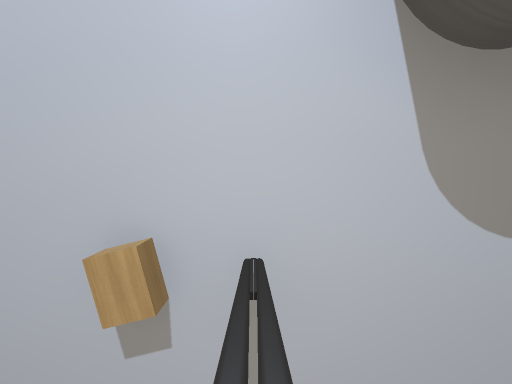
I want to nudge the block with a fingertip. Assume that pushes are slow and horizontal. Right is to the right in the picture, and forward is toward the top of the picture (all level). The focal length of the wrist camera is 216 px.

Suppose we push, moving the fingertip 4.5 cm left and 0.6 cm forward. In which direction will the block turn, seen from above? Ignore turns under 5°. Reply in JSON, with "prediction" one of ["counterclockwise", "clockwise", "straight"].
{"prediction": "counterclockwise"}
